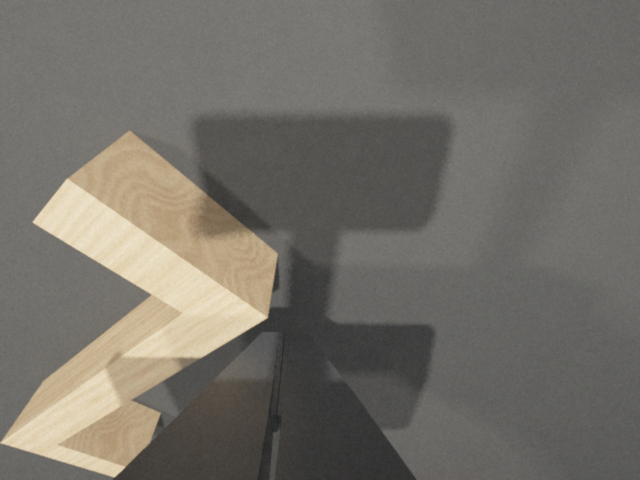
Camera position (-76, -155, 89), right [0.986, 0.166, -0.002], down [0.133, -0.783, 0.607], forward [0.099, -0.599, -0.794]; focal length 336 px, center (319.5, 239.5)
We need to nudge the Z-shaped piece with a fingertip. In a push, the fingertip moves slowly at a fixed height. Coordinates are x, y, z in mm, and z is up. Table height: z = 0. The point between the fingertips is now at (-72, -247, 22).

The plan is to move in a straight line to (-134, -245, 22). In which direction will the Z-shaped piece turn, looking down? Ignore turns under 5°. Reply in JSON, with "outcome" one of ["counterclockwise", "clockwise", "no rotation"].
{"outcome": "counterclockwise"}

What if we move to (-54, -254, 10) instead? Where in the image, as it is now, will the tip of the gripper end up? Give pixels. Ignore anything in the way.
(334, 328)

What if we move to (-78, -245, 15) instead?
(268, 314)

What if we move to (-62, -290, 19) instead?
(299, 398)

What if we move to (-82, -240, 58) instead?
(228, 450)
